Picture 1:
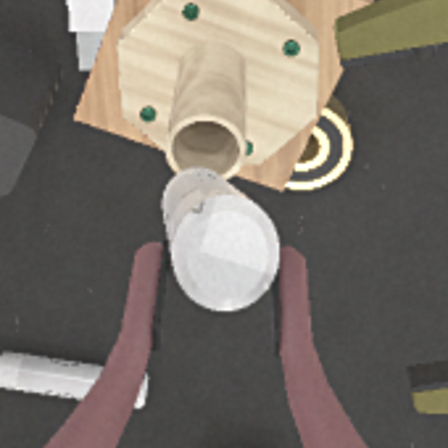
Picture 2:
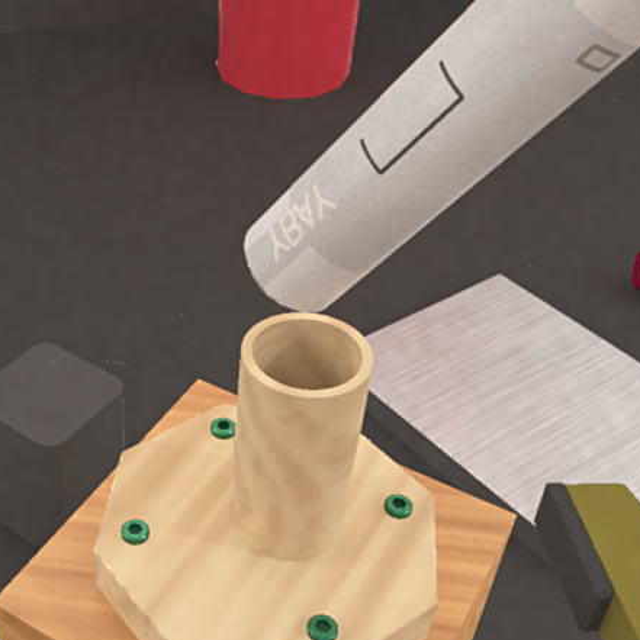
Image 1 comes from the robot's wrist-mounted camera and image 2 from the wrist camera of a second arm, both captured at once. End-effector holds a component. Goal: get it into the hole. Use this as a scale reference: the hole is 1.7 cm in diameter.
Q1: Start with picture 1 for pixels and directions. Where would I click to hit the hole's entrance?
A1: (205, 150)

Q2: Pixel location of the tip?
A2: (196, 202)

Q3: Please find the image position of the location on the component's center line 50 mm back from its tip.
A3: (212, 229)

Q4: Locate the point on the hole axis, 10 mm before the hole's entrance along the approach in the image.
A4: (203, 175)

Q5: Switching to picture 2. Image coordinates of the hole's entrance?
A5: (306, 353)

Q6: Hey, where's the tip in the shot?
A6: (281, 273)

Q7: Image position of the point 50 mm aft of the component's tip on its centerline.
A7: (547, 30)

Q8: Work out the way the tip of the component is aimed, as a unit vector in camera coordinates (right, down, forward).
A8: [-0.49, 0.49, 0.73]

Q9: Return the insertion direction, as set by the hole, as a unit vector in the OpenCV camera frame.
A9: [0.02, 0.76, 0.65]

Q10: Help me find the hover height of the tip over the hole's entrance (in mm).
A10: 13.3 mm

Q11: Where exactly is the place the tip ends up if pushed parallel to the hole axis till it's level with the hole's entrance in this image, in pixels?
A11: (274, 342)

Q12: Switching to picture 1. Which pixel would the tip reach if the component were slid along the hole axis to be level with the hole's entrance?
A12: (199, 167)

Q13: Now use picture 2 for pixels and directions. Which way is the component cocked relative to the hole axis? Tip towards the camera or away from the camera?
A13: away

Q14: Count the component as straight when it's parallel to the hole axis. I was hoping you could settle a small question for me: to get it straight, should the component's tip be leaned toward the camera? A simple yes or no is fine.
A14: Yes

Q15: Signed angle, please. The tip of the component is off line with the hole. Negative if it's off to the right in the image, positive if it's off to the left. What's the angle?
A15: 32°

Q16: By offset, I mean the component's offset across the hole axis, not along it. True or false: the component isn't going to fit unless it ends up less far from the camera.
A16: True

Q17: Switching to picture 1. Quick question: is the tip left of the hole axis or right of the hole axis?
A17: left

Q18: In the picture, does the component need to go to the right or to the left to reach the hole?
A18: It needs to go to the right.
